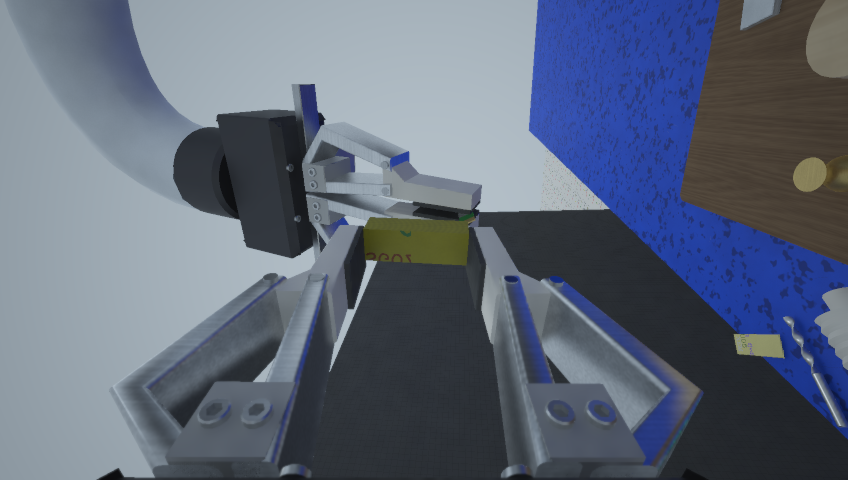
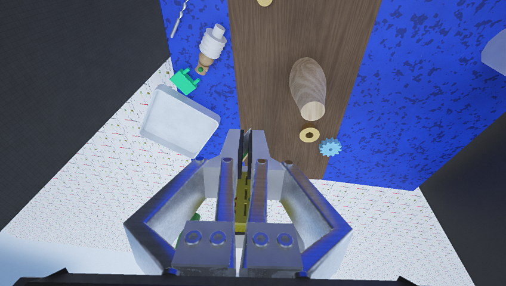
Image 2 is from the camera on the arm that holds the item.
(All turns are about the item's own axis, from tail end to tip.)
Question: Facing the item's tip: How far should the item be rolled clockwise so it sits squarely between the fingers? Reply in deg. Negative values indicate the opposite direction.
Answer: 28

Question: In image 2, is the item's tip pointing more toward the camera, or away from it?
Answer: away

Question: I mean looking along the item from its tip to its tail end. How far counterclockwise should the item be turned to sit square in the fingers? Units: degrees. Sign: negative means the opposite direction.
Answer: -28

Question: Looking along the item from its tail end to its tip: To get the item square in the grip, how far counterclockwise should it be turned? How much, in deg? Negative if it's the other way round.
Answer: 28
